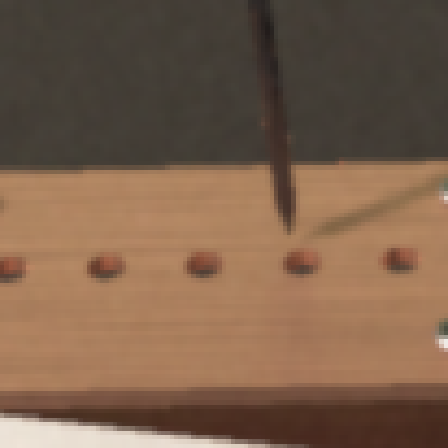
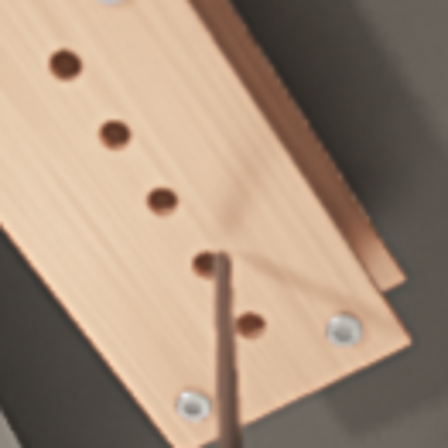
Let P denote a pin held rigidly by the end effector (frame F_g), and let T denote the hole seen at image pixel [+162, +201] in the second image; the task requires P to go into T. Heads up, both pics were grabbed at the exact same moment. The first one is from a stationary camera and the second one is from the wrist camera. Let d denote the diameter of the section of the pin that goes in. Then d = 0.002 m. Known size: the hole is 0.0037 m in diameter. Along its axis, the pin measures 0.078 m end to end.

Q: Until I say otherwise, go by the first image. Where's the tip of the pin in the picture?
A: [289, 233]

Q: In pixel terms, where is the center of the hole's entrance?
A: [204, 264]

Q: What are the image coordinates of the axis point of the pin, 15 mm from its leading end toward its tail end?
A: [270, 90]

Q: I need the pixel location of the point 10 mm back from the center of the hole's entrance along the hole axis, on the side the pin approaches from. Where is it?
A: [194, 177]

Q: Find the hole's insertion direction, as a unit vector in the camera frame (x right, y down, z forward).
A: [0.06, 0.87, 0.50]

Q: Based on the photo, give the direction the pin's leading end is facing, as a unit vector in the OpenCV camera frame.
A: [0.10, 0.93, 0.37]

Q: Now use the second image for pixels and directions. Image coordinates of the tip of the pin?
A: [221, 250]

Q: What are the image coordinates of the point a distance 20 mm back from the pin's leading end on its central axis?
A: [225, 324]

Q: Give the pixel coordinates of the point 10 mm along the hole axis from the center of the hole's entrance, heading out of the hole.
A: [150, 244]

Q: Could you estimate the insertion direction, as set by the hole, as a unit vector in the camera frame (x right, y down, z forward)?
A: [0.06, -0.46, 0.89]

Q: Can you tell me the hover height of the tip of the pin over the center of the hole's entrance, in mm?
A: 1

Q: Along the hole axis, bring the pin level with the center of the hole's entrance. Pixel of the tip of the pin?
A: [222, 245]

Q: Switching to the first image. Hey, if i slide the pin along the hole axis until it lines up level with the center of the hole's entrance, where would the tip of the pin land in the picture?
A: [290, 243]

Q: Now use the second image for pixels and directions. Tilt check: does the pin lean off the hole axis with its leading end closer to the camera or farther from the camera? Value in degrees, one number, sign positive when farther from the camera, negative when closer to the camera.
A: 8

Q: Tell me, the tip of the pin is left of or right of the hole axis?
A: right

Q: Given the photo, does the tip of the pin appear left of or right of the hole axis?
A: right

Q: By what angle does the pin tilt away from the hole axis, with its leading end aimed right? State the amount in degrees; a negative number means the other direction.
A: -4

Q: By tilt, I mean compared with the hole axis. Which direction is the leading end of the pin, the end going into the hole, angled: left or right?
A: left

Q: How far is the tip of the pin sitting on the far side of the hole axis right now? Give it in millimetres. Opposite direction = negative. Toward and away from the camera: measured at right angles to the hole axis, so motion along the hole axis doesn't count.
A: 4

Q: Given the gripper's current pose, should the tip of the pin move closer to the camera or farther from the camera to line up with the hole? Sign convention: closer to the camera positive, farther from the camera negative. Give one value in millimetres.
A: 4
